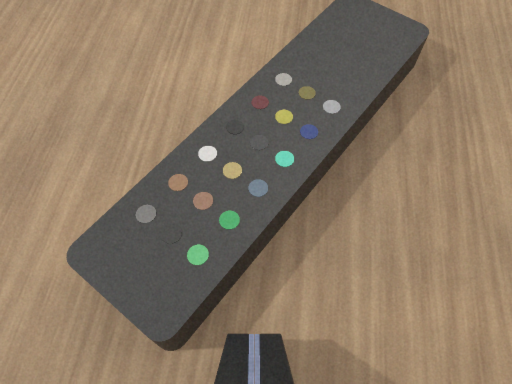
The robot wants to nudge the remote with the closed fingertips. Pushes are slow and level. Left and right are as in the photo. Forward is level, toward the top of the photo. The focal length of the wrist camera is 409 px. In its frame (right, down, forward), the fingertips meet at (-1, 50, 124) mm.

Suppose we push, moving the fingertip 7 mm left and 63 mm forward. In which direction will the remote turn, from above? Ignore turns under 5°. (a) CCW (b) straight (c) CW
c

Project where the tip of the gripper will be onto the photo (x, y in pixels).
(234, 178)

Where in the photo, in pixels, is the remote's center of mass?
(276, 137)
